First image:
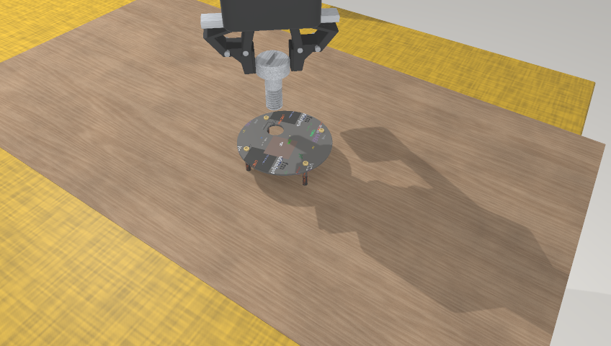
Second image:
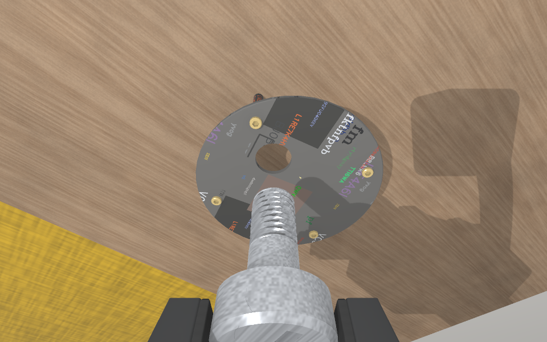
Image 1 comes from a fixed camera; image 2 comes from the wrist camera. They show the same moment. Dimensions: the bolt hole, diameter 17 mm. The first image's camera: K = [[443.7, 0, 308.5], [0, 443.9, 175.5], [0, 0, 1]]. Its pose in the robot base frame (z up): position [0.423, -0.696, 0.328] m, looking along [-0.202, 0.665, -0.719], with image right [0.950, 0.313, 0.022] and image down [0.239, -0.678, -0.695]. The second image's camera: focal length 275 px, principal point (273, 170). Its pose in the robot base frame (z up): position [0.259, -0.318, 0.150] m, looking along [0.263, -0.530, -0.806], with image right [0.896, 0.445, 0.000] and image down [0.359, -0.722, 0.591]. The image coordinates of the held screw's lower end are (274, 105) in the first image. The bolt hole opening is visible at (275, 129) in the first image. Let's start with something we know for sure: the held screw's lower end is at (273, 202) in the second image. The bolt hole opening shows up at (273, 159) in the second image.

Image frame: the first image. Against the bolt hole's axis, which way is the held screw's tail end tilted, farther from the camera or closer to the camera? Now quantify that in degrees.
0.0°
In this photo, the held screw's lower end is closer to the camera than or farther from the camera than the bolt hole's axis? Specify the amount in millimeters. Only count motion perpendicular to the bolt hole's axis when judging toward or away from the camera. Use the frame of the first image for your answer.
0.0 mm
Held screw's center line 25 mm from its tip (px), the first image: (273, 83)
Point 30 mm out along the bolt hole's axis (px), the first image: (274, 105)
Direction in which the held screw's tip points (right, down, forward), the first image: [-0.02, 0.70, 0.72]
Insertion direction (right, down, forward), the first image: [-0.02, 0.70, 0.72]
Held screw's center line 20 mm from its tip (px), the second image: (273, 244)
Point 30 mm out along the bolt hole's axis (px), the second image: (273, 203)
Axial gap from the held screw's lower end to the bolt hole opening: 29.4 mm
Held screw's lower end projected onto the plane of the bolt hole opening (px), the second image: (273, 159)
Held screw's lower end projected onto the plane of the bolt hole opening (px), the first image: (275, 129)
